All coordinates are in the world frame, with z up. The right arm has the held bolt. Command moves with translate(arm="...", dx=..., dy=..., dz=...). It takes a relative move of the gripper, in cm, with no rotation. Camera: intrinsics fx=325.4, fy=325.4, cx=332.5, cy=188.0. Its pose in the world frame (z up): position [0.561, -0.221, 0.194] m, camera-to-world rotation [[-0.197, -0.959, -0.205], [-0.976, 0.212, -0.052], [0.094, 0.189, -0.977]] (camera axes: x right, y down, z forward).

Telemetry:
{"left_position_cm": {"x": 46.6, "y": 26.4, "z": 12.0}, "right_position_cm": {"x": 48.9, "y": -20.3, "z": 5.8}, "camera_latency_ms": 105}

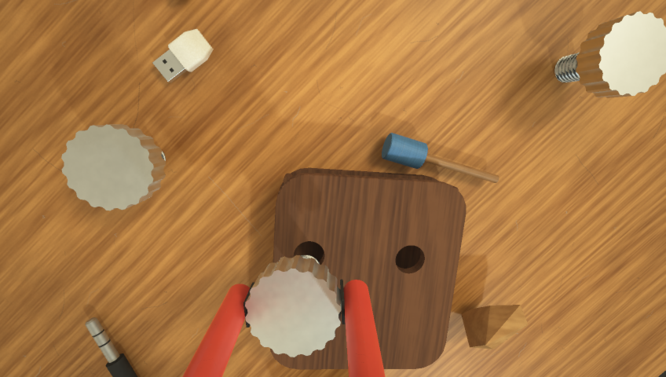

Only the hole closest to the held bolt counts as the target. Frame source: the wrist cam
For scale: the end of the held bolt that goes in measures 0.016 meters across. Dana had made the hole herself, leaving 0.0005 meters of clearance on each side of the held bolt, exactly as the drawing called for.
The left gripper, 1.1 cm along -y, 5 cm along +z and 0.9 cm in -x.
translate(arm="left", dx=-0.9, dy=-1.1, dz=5.0)

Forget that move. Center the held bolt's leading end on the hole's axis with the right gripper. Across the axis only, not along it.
translate(arm="right", dx=0.3, dy=-0.3, dz=0.0)
